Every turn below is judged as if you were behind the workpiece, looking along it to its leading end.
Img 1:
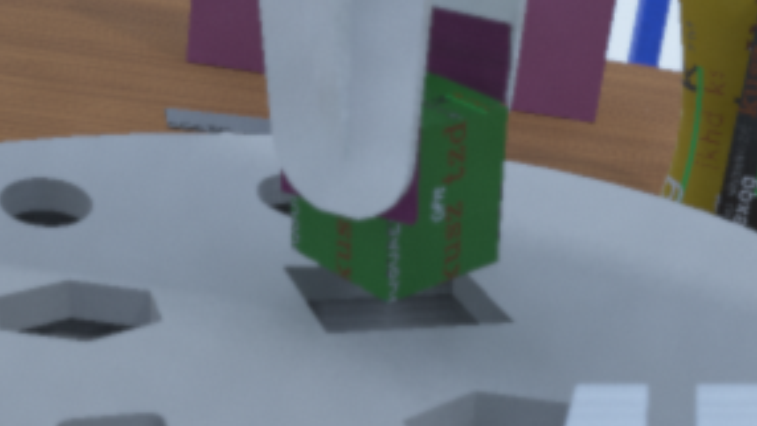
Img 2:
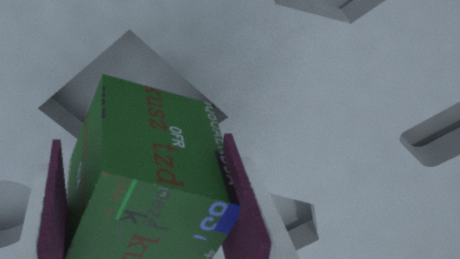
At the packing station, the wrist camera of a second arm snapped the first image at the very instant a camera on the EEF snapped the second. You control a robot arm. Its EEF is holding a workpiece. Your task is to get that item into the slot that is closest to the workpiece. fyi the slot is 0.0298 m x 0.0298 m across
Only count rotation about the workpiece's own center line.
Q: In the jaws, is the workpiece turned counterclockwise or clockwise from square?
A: clockwise

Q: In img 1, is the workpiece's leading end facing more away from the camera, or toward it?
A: away

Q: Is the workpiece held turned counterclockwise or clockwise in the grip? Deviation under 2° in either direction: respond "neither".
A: clockwise
